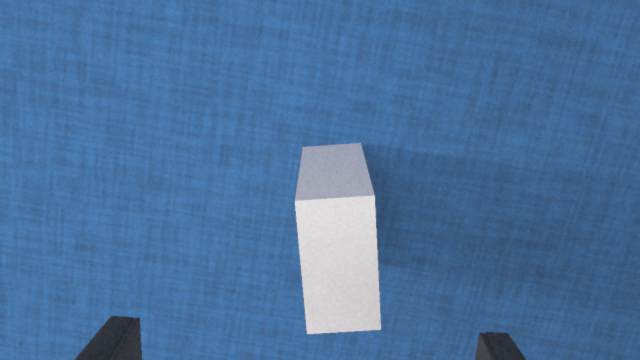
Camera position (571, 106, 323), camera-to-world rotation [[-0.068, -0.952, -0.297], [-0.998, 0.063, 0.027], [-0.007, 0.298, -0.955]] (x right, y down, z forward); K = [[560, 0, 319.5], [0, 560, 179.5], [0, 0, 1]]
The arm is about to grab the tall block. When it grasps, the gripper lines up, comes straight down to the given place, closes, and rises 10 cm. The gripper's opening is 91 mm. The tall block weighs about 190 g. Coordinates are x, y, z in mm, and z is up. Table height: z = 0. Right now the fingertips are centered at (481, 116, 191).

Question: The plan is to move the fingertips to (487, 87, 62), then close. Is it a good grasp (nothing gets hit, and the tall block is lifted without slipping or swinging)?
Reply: Yes

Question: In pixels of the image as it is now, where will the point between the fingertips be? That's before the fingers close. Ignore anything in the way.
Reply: (374, 181)

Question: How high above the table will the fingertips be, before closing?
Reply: 62 mm

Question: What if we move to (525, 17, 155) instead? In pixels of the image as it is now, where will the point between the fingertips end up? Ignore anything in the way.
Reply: (625, 141)

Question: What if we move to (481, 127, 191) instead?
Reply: (269, 353)
